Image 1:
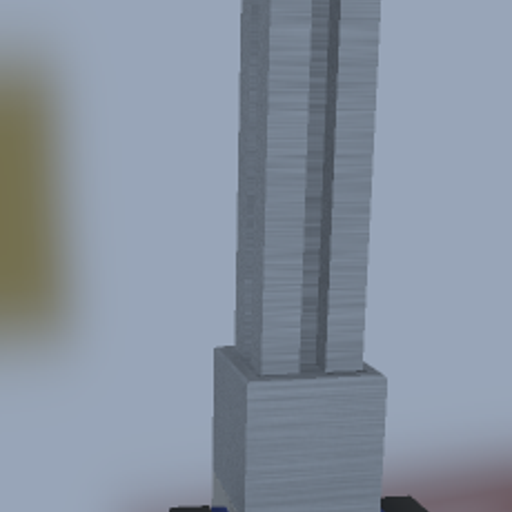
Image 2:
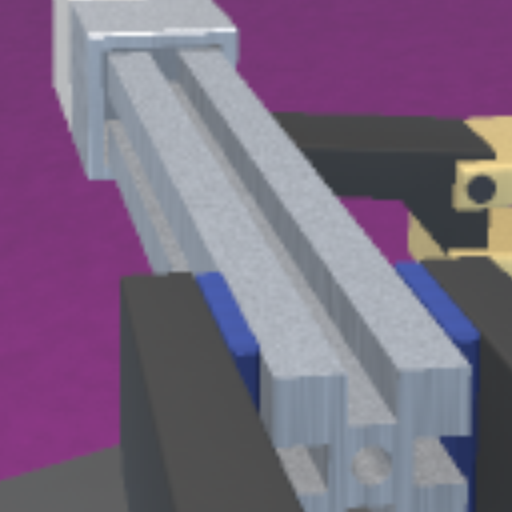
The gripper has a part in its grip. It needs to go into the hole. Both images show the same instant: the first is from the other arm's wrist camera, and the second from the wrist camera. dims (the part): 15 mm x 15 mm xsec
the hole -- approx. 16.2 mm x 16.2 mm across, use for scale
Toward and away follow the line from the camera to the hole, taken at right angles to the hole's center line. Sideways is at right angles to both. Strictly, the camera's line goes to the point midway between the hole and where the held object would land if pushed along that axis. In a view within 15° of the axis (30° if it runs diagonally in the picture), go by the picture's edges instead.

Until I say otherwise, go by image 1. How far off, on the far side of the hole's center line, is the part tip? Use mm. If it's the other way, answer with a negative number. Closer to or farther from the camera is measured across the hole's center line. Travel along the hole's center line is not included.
0.0
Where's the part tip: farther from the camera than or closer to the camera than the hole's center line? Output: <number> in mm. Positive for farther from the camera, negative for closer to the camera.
0.0
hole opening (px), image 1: [295, 359]
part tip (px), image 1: [295, 359]
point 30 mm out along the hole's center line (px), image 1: [302, 158]
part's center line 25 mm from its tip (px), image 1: [301, 192]
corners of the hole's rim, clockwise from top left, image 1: [229, 348], [328, 344], [368, 372], [258, 377]
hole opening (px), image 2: [162, 105]
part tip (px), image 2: [163, 105]
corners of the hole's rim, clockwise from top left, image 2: [102, 49], [222, 44], [222, 160], [103, 166]
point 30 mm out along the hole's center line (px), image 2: [206, 179]
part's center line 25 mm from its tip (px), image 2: [198, 166]
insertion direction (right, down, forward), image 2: [-0.10, -0.17, 0.98]
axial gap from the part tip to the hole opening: 0.1 mm
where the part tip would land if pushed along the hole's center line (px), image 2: [162, 105]
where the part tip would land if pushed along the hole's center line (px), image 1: [295, 359]
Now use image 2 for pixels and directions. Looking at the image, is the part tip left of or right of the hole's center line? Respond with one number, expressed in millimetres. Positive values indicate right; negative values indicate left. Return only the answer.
0.0
